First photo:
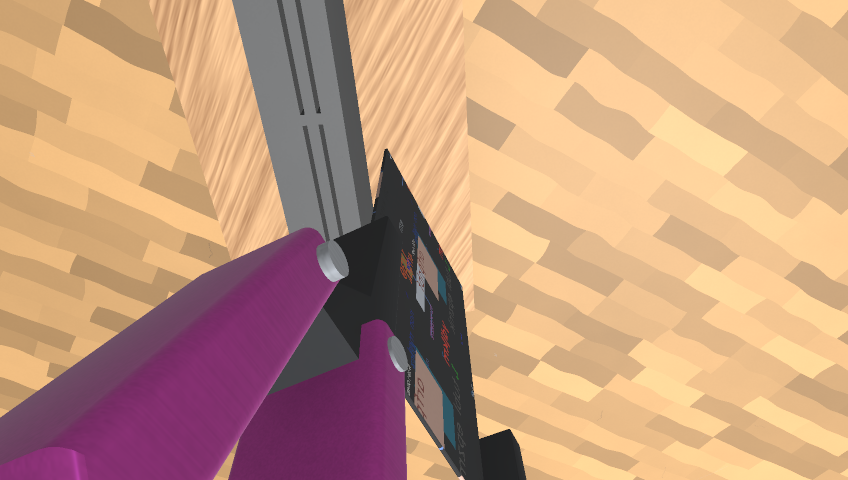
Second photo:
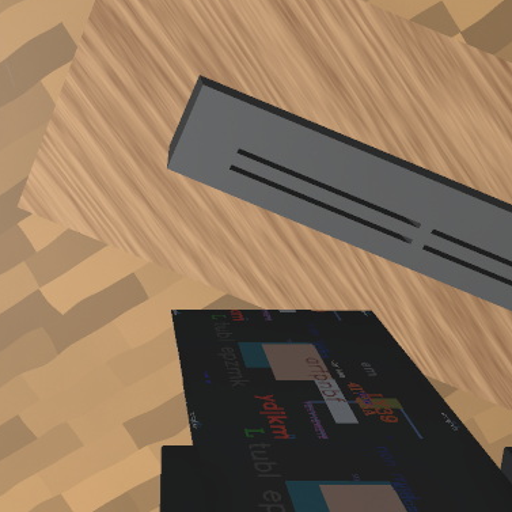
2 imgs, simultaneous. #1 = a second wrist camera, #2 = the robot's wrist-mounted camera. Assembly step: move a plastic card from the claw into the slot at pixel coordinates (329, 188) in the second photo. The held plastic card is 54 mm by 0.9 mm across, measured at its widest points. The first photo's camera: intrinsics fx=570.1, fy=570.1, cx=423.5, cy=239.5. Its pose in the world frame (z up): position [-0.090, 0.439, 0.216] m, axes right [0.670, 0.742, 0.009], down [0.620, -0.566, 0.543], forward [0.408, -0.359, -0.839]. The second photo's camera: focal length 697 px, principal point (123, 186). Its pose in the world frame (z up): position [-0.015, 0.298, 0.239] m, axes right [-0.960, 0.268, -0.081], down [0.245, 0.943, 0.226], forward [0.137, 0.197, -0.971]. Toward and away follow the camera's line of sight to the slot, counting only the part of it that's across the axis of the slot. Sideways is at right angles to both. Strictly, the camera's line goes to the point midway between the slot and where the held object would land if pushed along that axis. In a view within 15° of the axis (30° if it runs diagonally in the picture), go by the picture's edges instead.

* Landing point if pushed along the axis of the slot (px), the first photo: (425, 202)
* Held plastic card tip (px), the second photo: (271, 311)

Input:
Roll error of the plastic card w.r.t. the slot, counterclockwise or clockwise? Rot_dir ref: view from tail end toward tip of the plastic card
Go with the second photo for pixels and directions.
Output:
Counterclockwise

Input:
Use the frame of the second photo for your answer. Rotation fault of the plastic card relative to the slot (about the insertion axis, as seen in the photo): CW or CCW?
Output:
CCW
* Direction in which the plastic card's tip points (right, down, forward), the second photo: [0.00, -0.26, 0.97]
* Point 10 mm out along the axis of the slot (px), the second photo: (337, 197)
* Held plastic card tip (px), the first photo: (425, 222)

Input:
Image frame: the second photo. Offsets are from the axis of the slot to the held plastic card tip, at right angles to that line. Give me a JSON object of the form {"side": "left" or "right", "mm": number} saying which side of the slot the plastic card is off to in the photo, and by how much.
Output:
{"side": "left", "mm": 29.1}
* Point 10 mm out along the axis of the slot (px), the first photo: (315, 218)

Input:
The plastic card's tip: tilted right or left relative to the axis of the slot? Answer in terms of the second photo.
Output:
Left
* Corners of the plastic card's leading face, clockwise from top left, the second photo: (176, 309), (366, 309), (365, 312), (176, 312)
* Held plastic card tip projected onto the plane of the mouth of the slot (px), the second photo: (265, 293)
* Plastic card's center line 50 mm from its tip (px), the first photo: (426, 313)

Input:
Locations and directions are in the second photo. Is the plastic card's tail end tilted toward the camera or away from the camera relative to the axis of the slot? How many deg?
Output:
Away, 4.0°

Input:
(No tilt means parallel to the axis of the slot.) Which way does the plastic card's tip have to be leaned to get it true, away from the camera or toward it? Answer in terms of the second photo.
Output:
Away
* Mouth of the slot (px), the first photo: (320, 202)
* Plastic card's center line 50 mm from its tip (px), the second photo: (323, 418)

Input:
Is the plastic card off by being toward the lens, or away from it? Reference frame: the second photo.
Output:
Away from the lens, 19.7 mm.

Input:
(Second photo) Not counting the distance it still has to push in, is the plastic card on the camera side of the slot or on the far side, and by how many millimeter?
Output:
On the far side, 19.7 mm.

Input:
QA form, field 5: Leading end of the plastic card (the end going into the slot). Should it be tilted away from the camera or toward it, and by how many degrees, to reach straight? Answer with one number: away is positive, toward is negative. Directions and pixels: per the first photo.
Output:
-5.0°

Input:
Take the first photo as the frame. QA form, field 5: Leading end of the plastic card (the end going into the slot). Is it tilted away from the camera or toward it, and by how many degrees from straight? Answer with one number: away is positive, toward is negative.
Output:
5.0°
